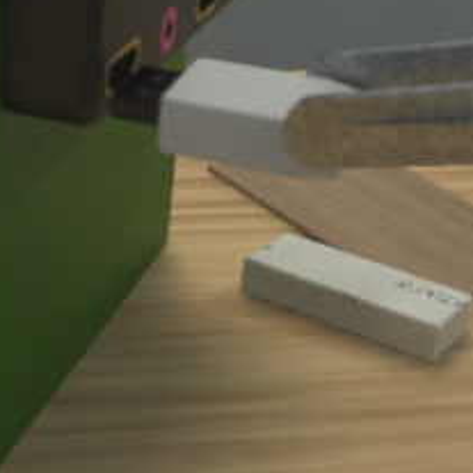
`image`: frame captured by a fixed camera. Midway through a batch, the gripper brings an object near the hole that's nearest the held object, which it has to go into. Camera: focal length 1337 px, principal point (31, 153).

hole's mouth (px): (122, 69)
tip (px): (124, 93)
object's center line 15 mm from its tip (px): (215, 110)
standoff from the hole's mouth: 2 mm
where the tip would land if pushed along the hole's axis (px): (111, 91)
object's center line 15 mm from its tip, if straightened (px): (216, 109)
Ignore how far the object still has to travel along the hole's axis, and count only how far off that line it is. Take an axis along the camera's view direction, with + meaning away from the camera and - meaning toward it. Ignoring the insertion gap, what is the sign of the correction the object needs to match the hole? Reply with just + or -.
+
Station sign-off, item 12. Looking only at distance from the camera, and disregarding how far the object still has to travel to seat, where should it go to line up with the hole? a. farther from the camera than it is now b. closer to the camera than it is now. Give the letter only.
a
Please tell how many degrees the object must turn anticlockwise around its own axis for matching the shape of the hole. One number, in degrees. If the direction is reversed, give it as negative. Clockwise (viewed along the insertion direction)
-5
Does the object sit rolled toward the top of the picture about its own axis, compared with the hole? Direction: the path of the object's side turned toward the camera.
no
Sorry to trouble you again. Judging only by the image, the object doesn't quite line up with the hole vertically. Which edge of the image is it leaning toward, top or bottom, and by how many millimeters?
Bottom, 4 mm
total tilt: 2°
